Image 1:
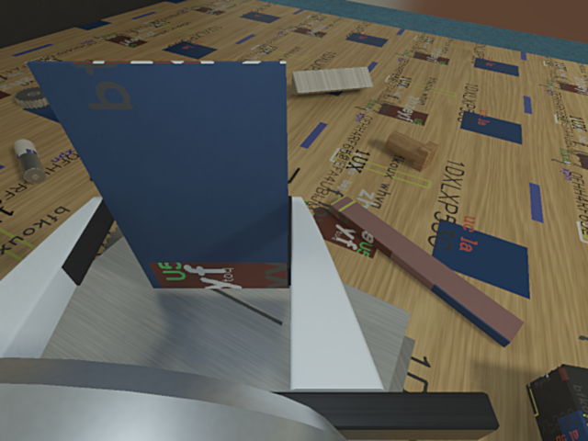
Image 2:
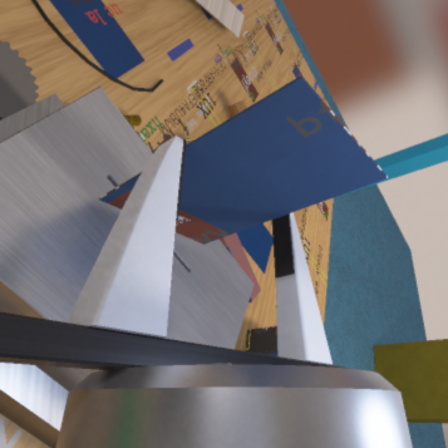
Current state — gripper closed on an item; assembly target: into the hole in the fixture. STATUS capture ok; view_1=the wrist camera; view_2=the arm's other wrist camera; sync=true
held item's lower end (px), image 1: (221, 287)
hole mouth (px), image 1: (222, 292)
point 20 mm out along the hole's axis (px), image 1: (217, 263)
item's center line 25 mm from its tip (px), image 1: (210, 247)
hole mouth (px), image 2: (151, 226)
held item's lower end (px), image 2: (157, 224)
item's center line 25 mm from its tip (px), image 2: (199, 204)
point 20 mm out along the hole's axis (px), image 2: (186, 213)
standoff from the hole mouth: 3 mm
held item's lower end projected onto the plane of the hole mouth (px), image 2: (151, 226)
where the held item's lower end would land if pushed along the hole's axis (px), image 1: (222, 292)
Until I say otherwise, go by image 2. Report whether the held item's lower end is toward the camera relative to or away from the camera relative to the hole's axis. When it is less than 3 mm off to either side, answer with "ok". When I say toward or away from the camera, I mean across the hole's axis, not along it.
ok
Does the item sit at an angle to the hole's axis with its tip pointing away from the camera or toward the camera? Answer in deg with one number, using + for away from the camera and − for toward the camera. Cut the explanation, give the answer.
+3
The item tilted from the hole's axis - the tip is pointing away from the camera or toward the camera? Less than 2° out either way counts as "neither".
away
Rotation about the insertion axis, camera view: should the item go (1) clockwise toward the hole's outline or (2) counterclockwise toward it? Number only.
1
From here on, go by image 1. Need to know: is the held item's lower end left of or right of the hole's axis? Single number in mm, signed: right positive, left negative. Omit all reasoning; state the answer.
0
